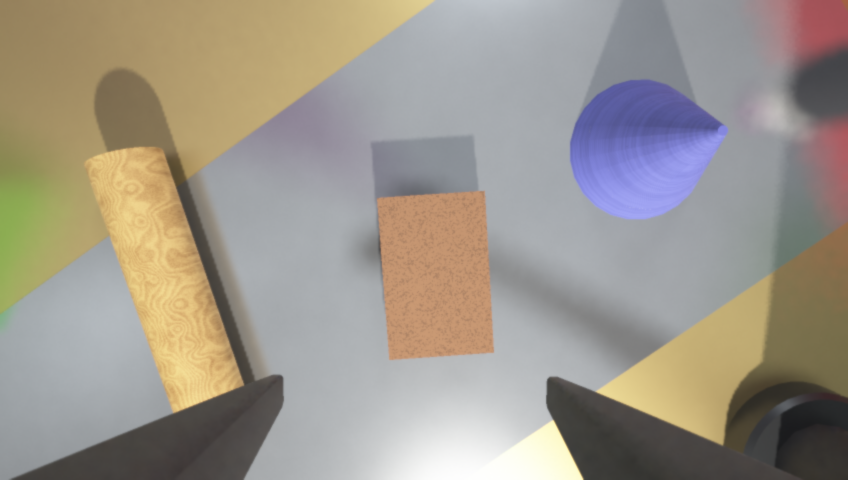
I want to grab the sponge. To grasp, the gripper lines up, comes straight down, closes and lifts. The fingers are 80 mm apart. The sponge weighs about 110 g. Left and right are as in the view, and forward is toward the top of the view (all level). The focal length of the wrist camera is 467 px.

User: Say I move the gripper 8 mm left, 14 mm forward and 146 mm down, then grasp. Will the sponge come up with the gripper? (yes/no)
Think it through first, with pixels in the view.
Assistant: Open fingertips: (338, 271) and (469, 272)
Their height above the table: 0 mm
Way in: a finger hits the sponge at (476, 286).
Answer: no
